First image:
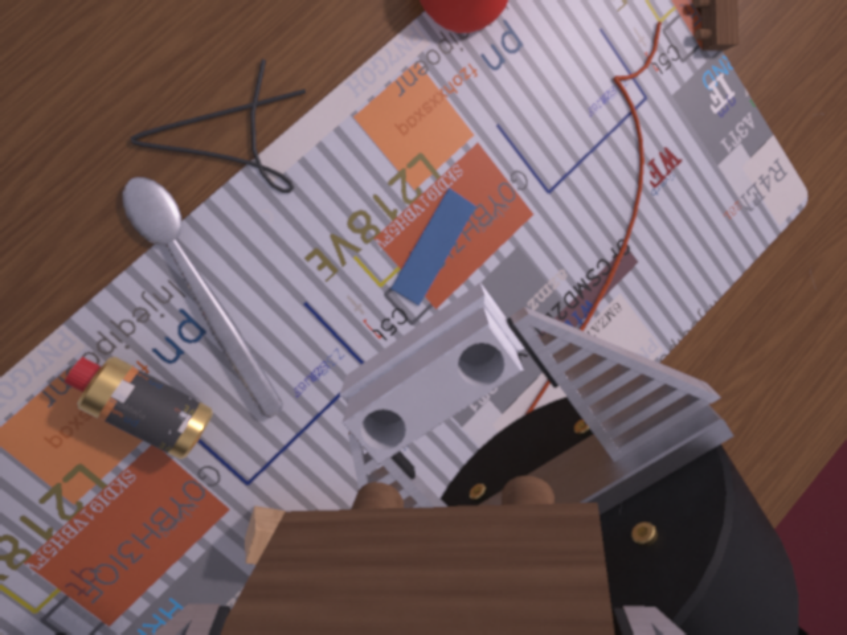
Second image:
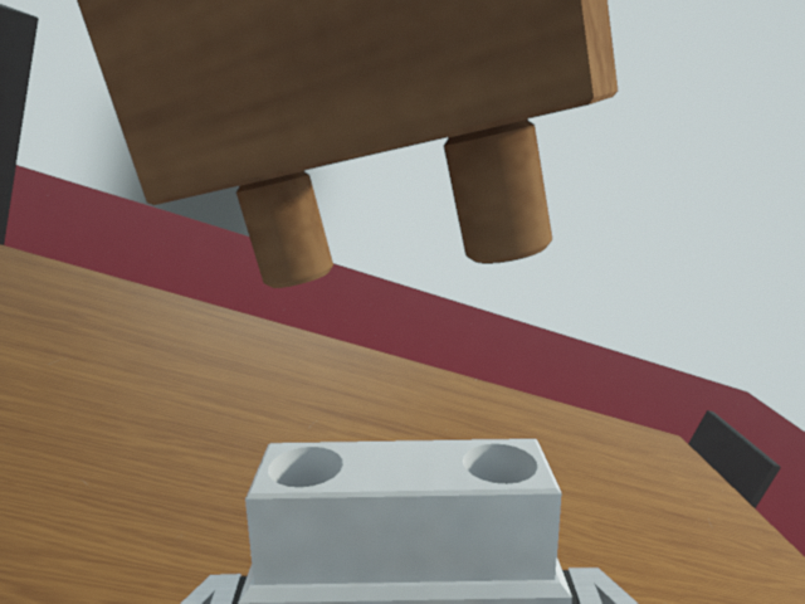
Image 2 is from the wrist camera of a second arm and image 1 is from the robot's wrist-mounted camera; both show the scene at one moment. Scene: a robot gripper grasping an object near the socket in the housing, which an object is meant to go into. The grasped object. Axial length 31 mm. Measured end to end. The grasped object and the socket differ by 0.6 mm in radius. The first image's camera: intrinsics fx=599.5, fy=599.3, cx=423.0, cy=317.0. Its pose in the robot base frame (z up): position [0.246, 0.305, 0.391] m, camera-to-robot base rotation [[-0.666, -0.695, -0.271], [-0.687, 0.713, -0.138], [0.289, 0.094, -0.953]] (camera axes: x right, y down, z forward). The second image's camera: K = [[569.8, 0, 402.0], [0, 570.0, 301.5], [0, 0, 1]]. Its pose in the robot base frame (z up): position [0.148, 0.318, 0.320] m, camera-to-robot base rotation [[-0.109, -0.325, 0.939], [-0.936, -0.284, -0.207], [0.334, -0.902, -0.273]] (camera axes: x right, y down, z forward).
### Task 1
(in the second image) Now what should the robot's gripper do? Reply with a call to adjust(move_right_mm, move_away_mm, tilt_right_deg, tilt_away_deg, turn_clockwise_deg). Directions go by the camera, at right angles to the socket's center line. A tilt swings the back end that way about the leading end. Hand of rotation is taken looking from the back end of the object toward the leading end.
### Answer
adjust(0.5, 5.6, 12, 0, -26)
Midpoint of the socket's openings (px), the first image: (431, 397)
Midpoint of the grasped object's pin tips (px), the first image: (452, 496)
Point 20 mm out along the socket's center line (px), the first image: (432, 452)
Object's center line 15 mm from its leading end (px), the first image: (437, 575)
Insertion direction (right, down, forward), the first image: [0.00, -0.29, 0.96]
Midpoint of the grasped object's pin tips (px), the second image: (394, 266)
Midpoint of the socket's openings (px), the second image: (403, 464)
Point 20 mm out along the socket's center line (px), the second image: (400, 299)
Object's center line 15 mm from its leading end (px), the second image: (356, 104)
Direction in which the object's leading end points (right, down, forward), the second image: [0.22, 0.94, 0.27]
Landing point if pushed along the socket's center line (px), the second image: (398, 492)
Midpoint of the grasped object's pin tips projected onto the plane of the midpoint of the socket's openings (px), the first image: (446, 421)
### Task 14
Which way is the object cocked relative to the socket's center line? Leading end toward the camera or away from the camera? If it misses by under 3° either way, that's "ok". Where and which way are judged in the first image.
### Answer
Toward
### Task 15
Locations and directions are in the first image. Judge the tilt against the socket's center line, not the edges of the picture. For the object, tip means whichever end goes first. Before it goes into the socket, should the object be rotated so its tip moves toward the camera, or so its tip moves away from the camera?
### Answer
It should be rotated so its tip moves away from the camera.
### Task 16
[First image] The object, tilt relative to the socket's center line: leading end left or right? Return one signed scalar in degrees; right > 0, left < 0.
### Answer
10
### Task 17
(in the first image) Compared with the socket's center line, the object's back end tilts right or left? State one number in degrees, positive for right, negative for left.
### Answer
-10
